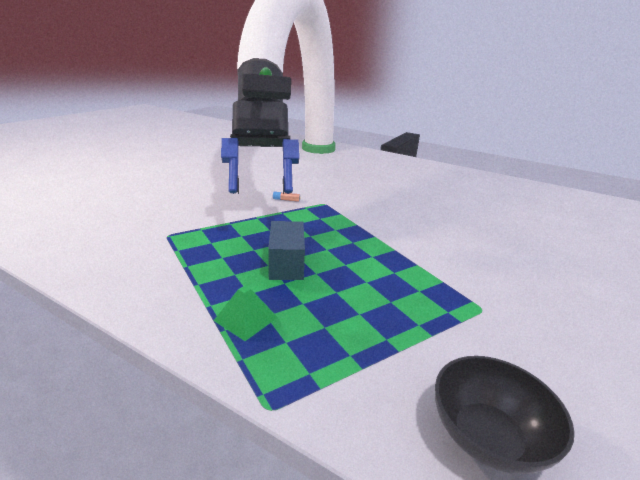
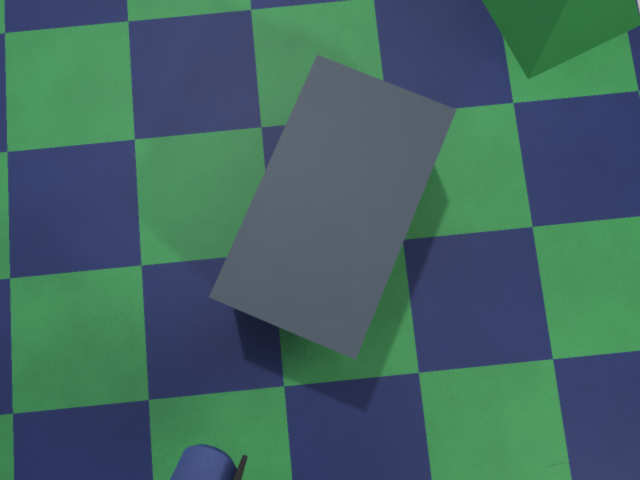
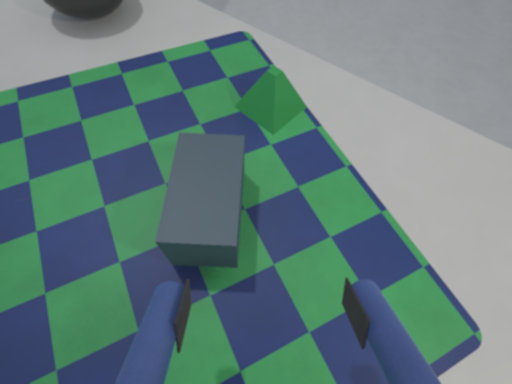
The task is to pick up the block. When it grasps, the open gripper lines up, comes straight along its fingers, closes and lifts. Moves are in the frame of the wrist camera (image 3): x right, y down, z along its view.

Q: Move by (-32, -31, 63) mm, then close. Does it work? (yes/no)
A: yes

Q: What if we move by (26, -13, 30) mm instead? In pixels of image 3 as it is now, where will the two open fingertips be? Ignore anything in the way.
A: (254, 246) and (375, 245)

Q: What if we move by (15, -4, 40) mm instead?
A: (234, 260) and (349, 259)

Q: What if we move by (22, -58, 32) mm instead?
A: (247, 158) and (367, 159)

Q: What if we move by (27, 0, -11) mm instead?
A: (258, 302) and (424, 300)
